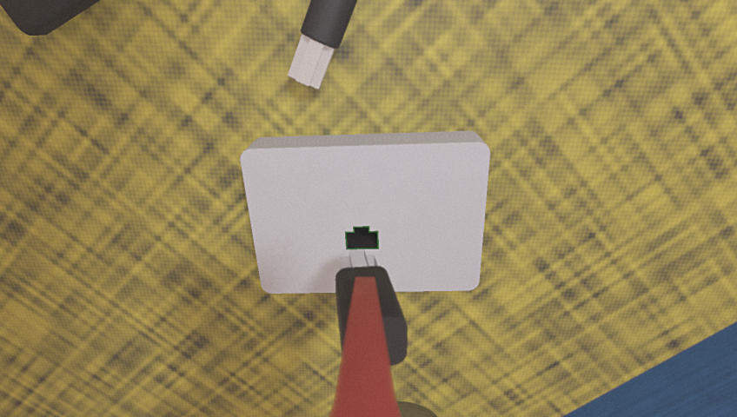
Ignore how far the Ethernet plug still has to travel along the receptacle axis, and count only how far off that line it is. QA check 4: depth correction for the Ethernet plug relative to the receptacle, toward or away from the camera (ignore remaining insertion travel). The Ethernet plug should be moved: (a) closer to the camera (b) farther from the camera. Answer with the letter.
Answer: b
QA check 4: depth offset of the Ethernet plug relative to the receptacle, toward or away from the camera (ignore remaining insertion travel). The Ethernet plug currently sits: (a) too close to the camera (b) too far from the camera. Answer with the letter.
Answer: a
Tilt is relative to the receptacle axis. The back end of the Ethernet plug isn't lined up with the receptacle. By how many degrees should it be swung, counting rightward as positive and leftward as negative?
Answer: -8°
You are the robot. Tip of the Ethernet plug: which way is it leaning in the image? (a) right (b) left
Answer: b
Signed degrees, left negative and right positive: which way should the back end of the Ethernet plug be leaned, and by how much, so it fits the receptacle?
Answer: -8°
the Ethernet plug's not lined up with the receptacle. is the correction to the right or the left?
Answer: to the right
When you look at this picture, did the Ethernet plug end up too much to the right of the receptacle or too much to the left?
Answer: left
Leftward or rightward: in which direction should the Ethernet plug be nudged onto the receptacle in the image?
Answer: Rightward
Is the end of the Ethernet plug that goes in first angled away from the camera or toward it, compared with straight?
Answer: away
